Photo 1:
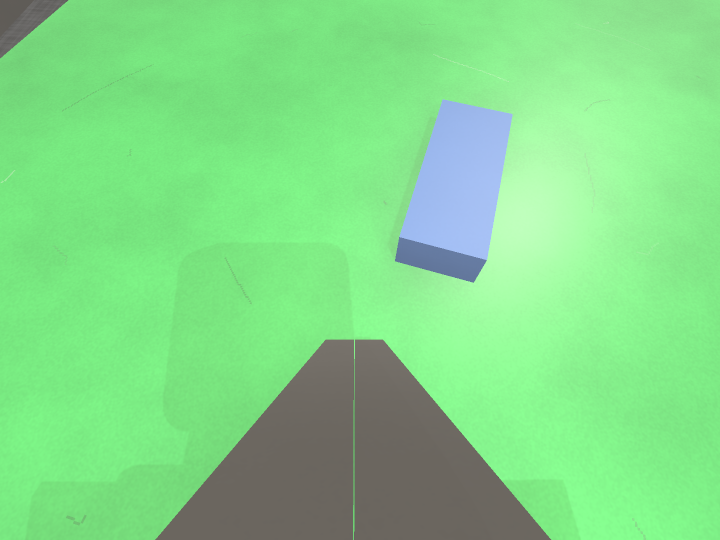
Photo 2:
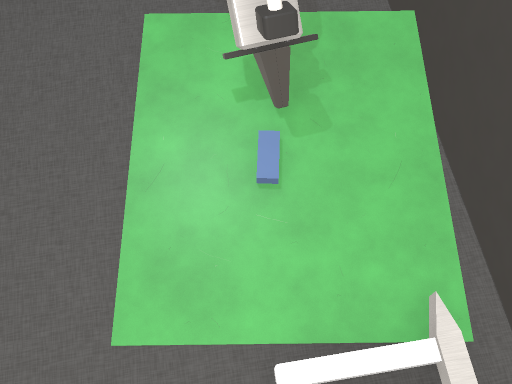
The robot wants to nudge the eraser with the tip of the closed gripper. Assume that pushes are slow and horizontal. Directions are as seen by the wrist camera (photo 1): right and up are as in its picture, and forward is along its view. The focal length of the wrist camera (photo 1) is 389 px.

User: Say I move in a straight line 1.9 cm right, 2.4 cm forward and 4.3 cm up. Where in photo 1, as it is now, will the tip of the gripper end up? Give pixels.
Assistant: (420, 203)

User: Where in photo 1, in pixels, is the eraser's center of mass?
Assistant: (456, 183)

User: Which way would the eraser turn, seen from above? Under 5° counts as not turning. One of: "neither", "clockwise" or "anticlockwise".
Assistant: clockwise

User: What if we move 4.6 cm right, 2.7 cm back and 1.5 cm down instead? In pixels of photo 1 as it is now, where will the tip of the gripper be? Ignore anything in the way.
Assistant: (630, 503)
